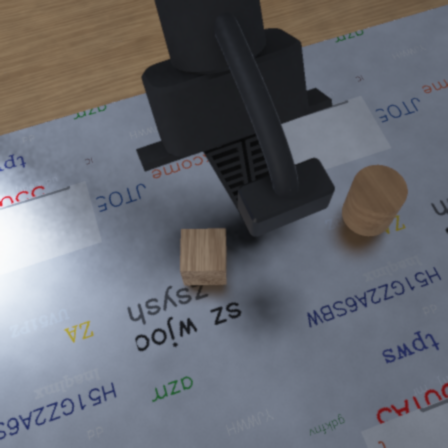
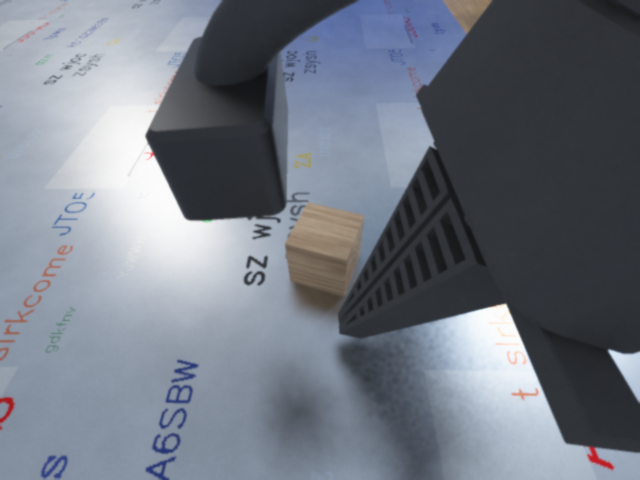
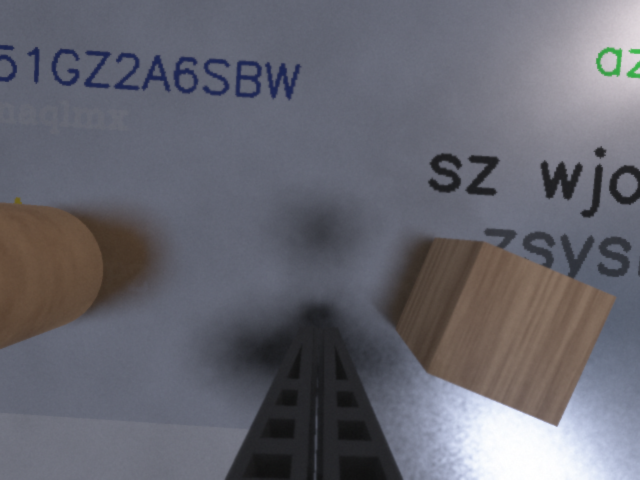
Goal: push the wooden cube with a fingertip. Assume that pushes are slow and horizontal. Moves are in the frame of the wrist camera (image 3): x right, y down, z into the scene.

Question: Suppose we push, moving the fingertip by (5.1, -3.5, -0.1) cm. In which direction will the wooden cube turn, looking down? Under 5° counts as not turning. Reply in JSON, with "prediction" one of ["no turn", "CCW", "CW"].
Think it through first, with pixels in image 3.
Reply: The push goes from (318, 341) to (498, 218).
In image 3, it goes mostly right.
The center of mass is at (485, 316). Projected to the push's height, it's at (480, 313).
The push's line passes above the center of mass.
Pushing right, above the center of mass, turns it clockwise.
Answer: {"prediction": "CW"}

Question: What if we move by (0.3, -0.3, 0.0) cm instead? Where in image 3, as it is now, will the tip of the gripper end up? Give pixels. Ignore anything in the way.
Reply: (330, 331)

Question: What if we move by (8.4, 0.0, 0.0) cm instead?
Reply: (614, 341)

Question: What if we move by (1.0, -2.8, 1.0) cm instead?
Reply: (349, 244)
